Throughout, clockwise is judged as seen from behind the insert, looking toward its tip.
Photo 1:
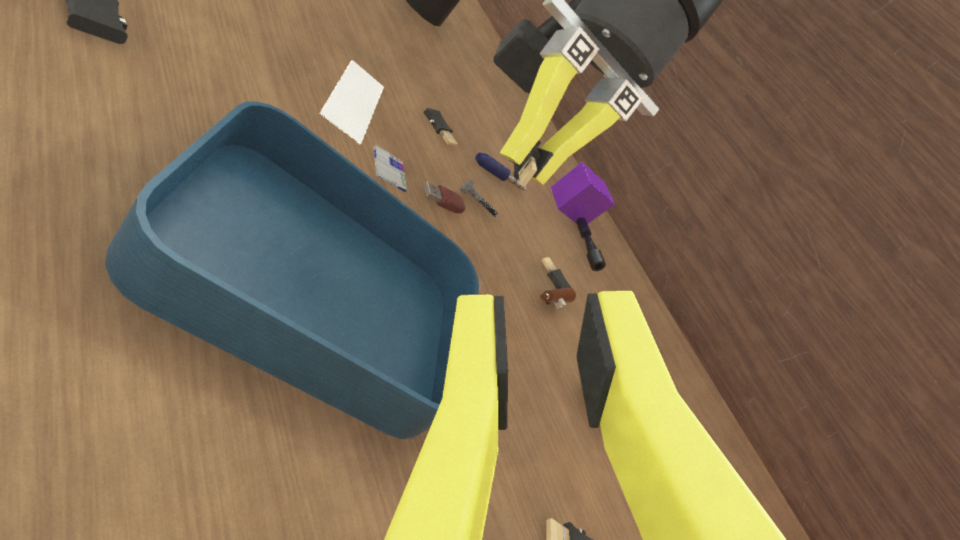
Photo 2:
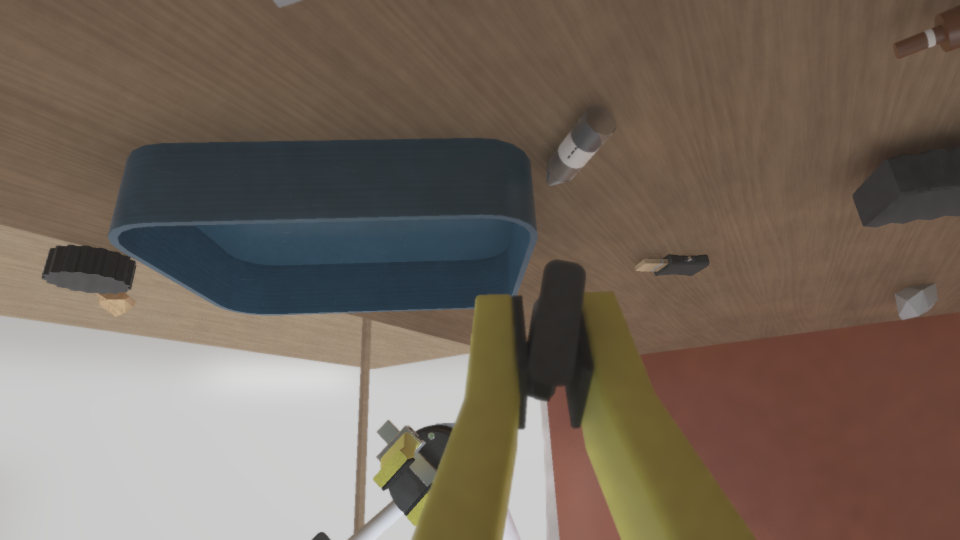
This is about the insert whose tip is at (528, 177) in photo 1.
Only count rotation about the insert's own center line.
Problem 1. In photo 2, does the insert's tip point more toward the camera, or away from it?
away
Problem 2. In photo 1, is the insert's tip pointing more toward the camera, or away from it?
toward
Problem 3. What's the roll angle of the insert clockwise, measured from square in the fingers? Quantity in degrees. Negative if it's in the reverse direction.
12
